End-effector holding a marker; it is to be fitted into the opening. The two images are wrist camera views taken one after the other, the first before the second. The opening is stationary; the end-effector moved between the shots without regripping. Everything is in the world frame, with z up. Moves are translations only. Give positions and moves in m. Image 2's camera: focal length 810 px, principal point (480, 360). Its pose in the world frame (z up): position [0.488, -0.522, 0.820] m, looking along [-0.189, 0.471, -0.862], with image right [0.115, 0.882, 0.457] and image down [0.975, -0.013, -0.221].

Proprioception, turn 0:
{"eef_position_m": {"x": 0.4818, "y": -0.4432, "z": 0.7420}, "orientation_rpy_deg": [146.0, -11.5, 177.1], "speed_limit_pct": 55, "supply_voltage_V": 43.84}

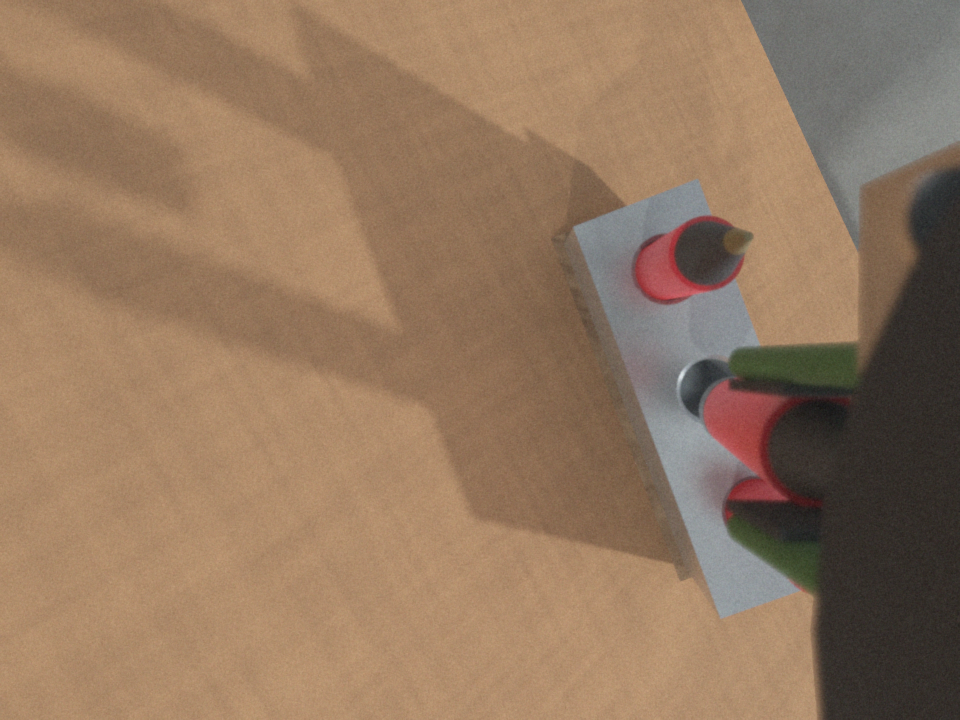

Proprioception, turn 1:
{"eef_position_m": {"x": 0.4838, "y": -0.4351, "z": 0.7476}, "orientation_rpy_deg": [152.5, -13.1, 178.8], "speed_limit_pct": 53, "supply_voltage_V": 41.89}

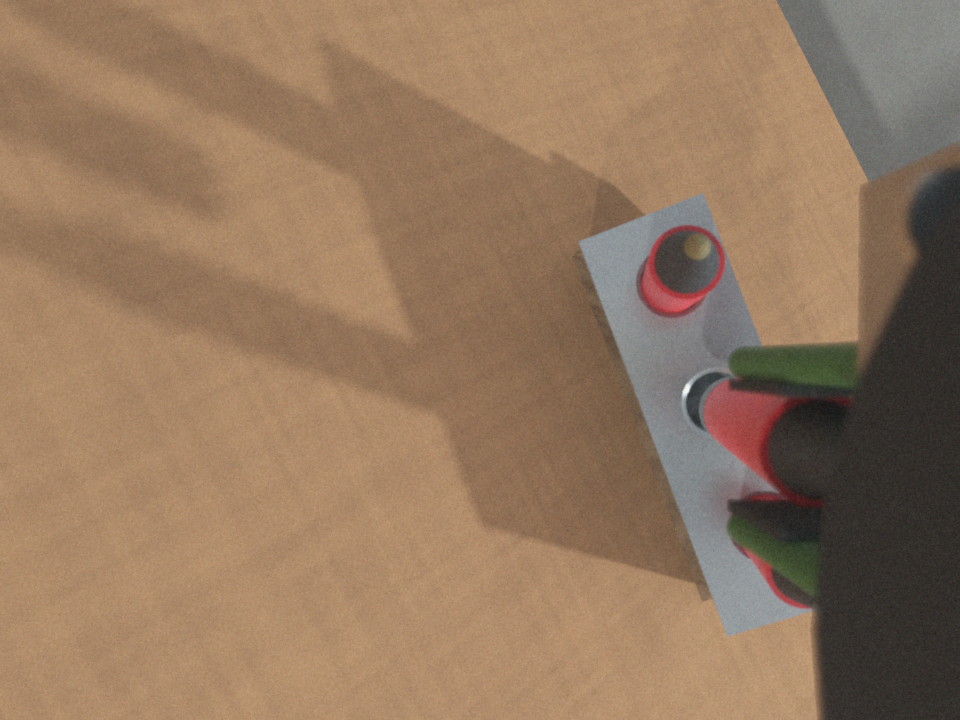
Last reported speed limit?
53%

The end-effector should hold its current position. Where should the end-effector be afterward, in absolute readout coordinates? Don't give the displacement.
{"x": 0.4838, "y": -0.4351, "z": 0.7476}
